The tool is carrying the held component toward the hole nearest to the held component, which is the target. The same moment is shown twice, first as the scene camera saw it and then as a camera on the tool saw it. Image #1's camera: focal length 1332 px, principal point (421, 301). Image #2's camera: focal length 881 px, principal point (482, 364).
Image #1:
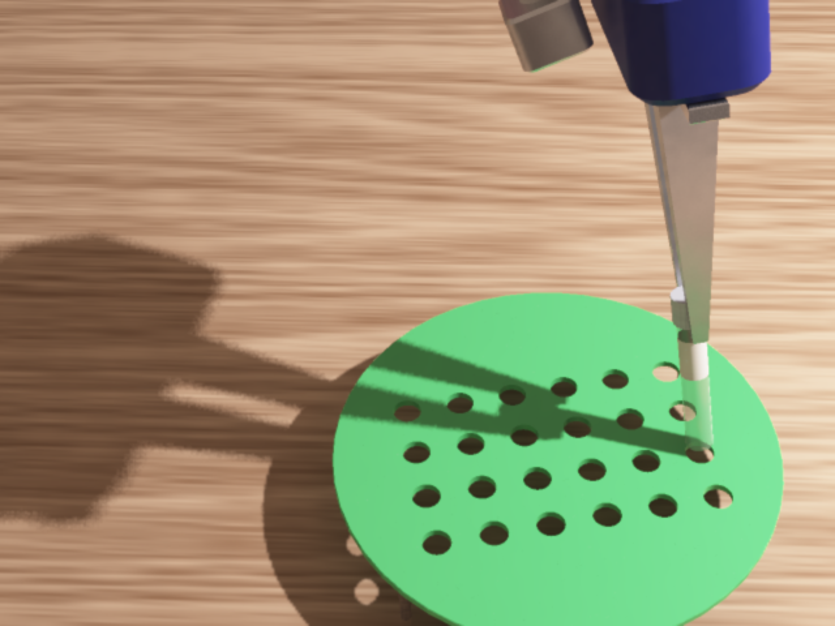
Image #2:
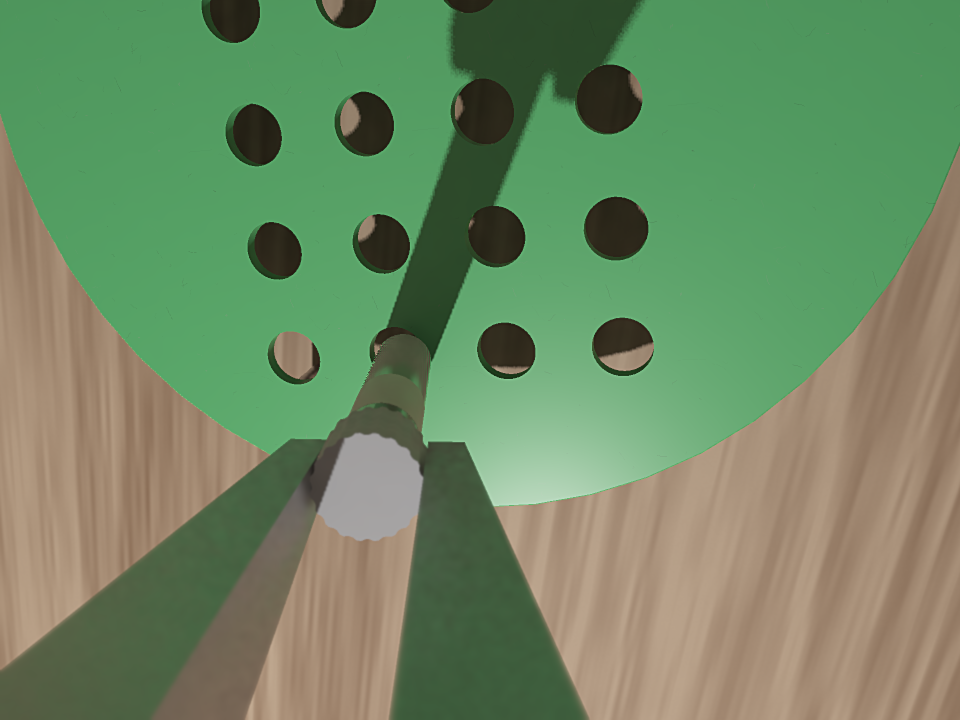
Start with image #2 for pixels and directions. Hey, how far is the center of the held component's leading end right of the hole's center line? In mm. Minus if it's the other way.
2.5
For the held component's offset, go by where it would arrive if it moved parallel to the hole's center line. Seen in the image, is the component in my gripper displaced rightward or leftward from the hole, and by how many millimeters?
Rightward, 2.5 mm
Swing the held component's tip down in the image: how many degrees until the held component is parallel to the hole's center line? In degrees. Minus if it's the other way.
-7
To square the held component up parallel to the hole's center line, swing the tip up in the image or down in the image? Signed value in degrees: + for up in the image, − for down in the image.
7
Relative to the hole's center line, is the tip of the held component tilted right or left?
Left
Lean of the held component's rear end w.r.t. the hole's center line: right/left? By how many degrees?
Right, 14°
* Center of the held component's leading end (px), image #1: (699, 443)
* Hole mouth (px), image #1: (699, 452)
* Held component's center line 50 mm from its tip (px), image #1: (692, 351)
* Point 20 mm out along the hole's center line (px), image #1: (705, 423)
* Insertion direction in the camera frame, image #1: [0.03, 0.71, 0.70]
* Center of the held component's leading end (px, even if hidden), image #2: (403, 360)
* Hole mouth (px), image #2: (396, 354)
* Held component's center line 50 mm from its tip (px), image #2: (385, 424)
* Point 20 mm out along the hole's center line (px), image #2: (366, 386)
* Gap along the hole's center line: 2.9 mm
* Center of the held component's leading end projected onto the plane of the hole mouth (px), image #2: (407, 355)
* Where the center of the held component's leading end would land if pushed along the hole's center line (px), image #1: (698, 447)
